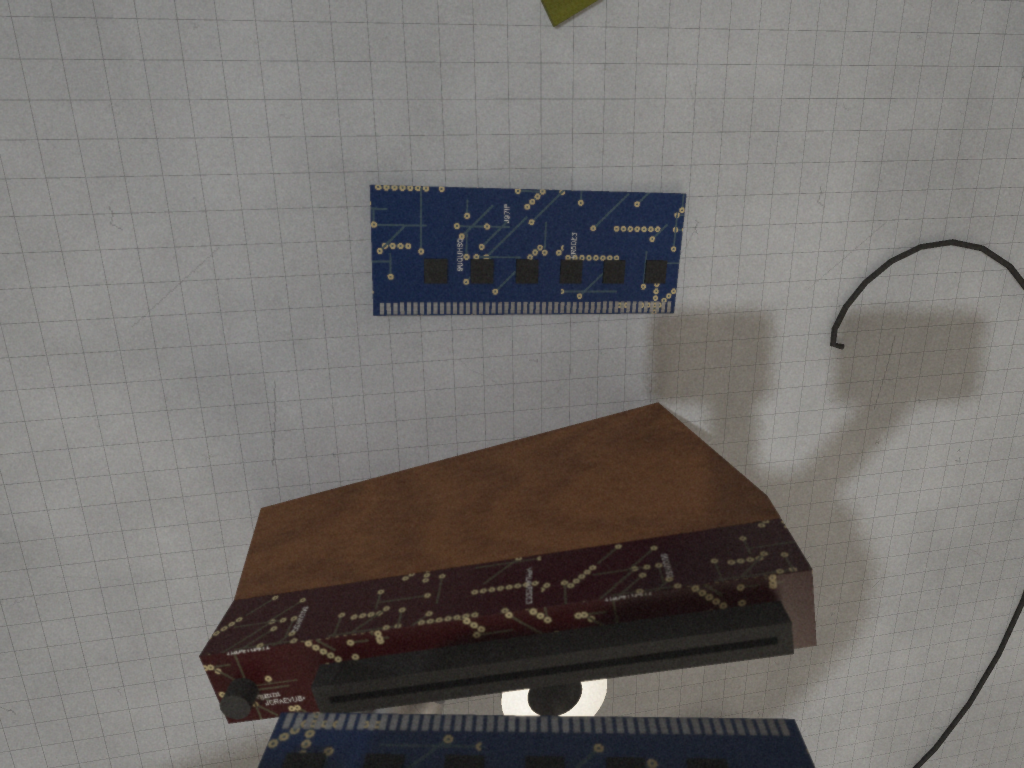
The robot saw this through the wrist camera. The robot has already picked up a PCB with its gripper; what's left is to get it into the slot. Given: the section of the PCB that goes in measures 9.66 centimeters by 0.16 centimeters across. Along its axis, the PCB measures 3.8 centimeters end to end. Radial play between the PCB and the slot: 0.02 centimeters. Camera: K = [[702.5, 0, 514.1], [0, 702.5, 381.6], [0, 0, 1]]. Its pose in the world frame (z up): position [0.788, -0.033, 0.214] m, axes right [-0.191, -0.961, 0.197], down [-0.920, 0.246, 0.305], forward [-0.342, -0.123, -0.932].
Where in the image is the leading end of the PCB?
(535, 717)
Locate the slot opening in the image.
(547, 671)
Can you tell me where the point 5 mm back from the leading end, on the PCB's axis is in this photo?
(535, 739)
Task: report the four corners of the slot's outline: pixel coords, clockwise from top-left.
(337, 695), (766, 638), (767, 645), (340, 702)
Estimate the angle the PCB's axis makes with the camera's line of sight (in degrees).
46°
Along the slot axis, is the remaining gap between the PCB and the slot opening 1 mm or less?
no
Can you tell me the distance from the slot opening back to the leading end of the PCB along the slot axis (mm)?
17 mm
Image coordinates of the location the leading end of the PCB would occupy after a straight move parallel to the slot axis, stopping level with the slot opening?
(535, 654)
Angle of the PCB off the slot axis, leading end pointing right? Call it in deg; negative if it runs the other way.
0
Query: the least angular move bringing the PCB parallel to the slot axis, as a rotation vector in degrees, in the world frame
[0, 0, 0]
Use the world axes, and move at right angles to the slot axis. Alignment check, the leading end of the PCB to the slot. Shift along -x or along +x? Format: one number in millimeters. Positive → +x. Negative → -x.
-5
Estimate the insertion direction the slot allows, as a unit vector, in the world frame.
[0.00, -0.23, -0.97]
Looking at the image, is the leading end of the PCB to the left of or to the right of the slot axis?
left
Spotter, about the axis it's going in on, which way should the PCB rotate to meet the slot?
Counterclockwise
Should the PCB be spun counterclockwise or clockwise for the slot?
Counterclockwise
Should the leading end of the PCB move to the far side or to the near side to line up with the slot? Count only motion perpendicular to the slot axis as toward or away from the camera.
far side
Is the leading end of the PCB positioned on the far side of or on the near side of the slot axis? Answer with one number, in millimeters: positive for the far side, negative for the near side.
-5
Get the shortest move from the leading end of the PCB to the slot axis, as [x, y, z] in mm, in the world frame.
[-5.0, -1.6, 0.4]
